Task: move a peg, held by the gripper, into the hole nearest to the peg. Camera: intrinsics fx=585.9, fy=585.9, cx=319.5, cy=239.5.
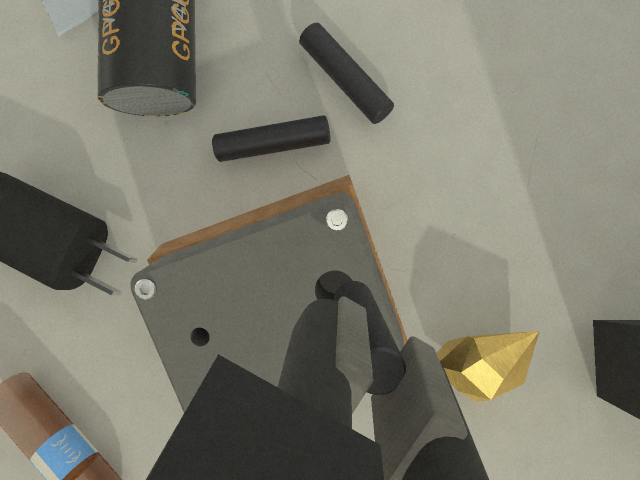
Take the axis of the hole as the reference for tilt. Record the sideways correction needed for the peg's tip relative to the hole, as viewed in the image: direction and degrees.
Right, 8°

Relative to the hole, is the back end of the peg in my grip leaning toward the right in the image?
Yes

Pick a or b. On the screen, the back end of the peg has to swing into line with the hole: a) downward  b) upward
b

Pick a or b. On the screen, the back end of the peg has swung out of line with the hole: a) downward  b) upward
a

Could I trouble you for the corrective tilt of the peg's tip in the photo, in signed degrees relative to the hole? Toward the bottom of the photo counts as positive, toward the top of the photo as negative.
+4°

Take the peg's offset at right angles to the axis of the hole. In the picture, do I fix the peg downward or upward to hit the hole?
Fix it downward in the picture.

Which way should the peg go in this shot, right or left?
It should go left.
